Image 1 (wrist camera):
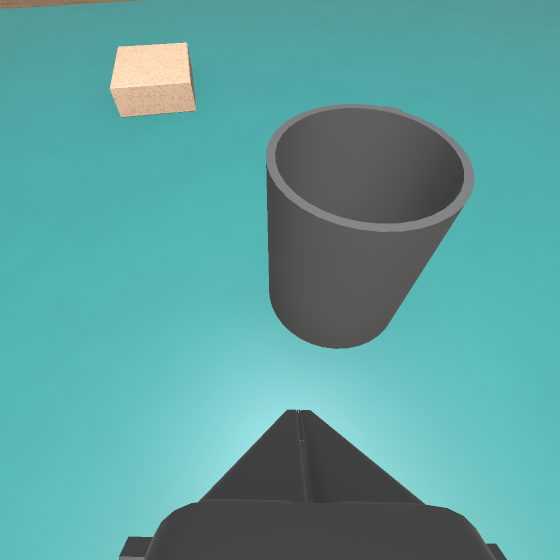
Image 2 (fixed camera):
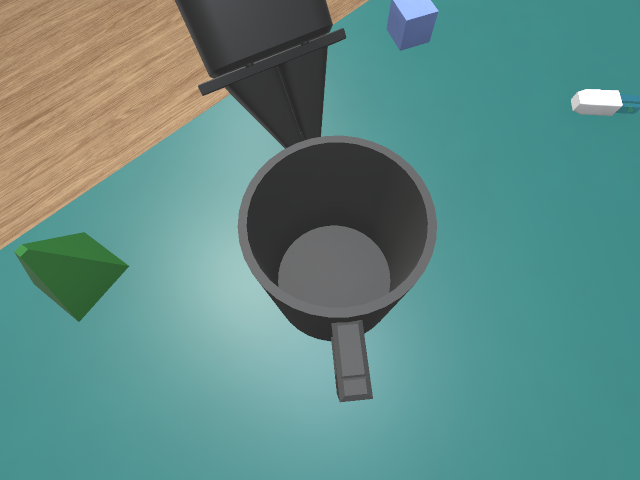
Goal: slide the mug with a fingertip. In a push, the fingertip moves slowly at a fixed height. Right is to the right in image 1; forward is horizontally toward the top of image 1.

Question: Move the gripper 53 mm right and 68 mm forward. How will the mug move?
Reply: It slides, and turns counterclockwise by about 30° (seen from above).

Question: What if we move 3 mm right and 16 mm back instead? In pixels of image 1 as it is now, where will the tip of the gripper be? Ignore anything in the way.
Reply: (306, 466)
